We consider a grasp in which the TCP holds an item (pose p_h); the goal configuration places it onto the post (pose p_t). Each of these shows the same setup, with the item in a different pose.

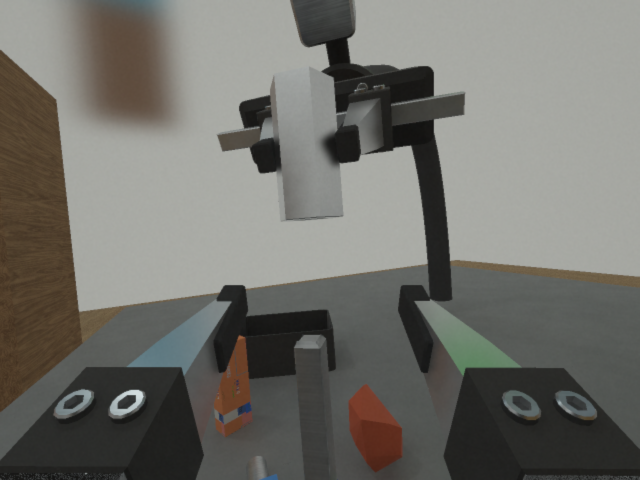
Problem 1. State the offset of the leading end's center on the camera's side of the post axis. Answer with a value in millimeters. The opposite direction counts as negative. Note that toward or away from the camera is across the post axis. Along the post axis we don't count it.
2.5

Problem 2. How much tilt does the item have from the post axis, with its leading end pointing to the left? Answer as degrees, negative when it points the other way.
0

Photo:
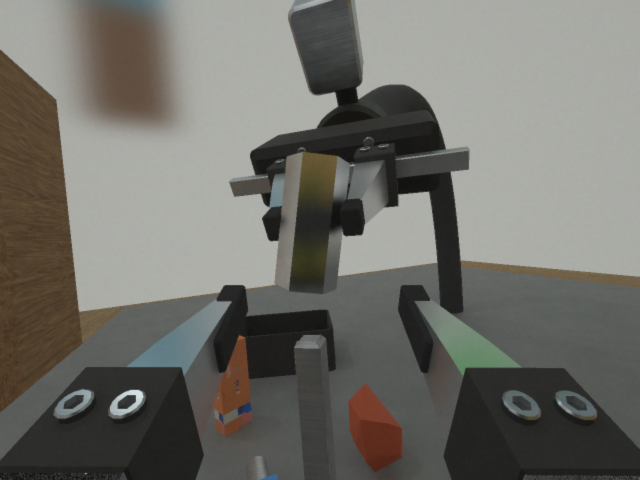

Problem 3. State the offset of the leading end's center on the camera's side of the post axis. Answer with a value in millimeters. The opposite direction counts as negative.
-2.4

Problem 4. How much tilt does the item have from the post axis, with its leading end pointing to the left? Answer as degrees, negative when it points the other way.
10

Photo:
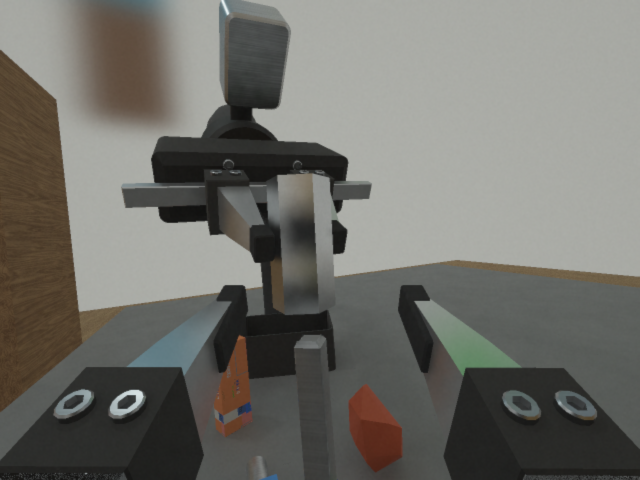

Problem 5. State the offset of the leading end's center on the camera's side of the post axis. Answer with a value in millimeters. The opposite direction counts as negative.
-1.3

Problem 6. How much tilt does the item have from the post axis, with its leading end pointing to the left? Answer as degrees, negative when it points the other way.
2

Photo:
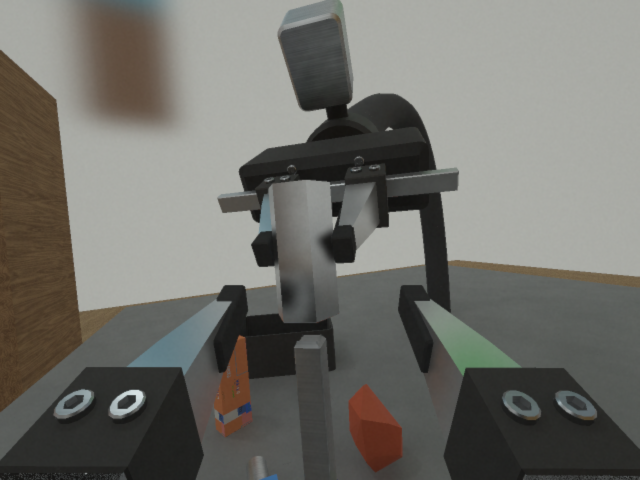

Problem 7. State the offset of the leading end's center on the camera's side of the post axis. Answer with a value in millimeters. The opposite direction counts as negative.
0.0

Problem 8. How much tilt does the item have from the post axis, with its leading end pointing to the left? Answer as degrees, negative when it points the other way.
0

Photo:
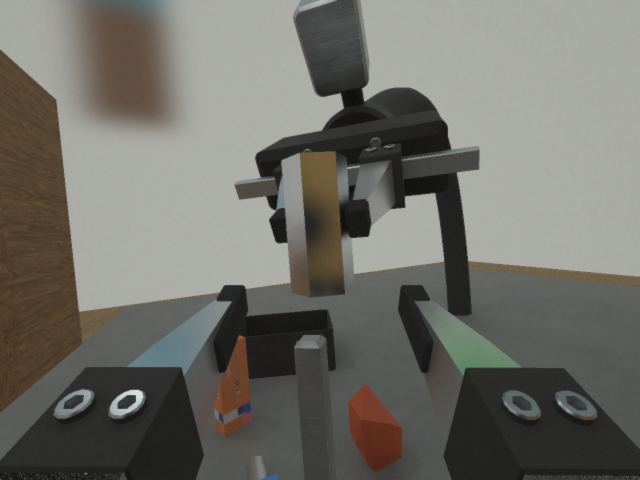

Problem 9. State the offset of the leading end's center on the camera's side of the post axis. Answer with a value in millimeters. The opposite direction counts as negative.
0.9

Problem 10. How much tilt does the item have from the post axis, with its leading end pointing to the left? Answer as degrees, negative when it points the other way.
0

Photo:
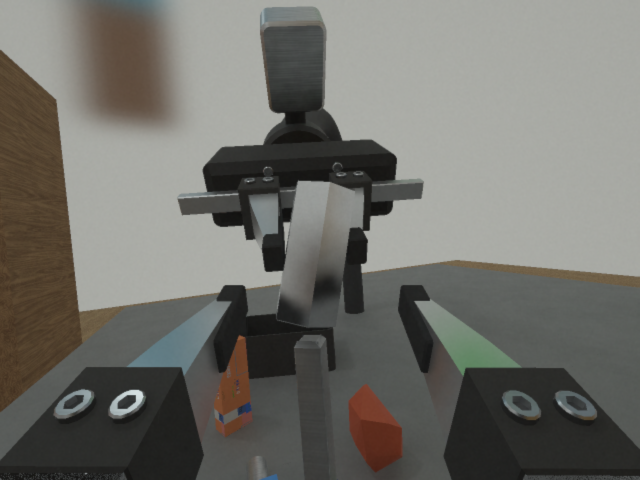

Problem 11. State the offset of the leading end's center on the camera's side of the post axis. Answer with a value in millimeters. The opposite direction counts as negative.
4.2

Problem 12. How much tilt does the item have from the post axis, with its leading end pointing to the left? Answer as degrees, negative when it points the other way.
13

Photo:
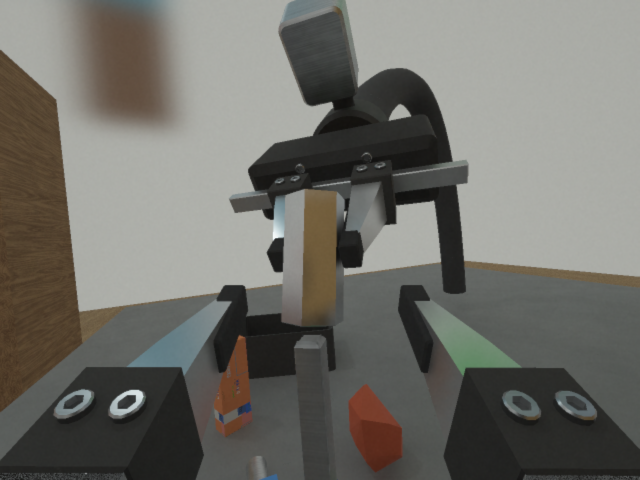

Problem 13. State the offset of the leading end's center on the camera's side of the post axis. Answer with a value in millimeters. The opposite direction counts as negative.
-0.4

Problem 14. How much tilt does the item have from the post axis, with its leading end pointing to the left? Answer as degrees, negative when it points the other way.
6

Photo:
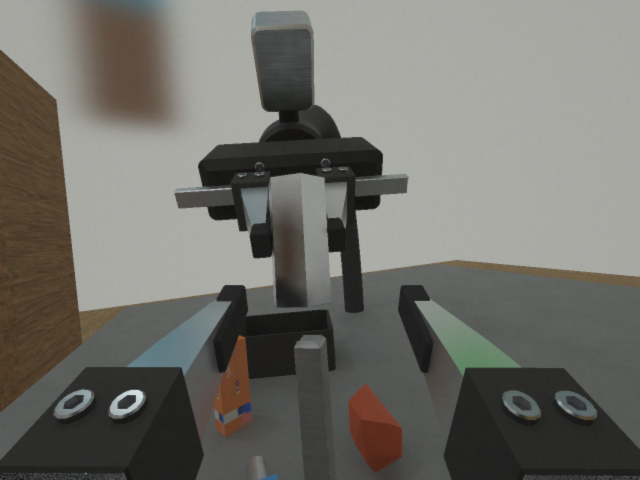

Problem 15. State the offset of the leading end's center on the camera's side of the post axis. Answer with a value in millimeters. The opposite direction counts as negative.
-4.4

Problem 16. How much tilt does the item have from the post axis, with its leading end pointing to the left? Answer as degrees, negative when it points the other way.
1
